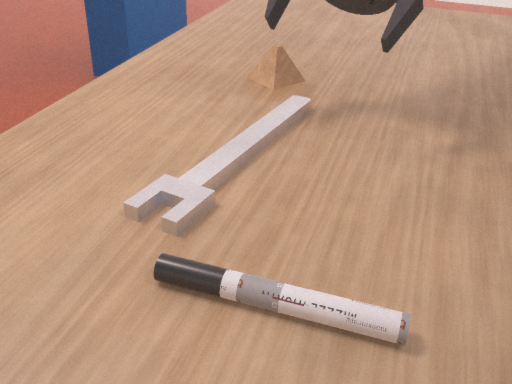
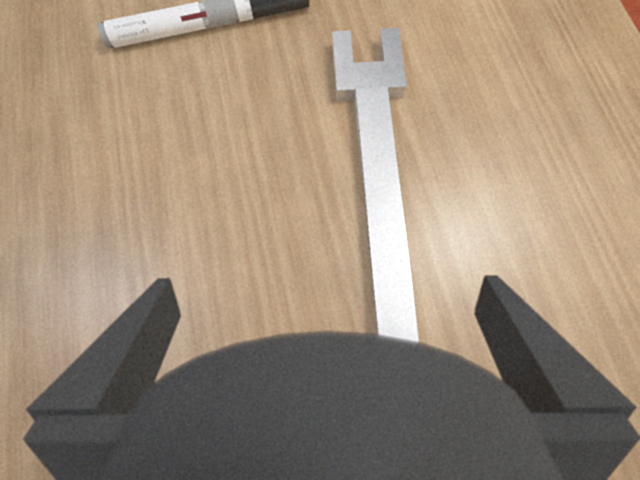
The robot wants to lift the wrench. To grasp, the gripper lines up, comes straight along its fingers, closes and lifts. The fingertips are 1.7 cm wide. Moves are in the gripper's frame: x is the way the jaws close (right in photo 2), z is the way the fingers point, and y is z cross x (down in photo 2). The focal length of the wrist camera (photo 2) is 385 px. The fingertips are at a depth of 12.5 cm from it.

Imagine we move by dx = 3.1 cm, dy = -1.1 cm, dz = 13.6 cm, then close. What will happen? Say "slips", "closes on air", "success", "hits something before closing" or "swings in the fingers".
success
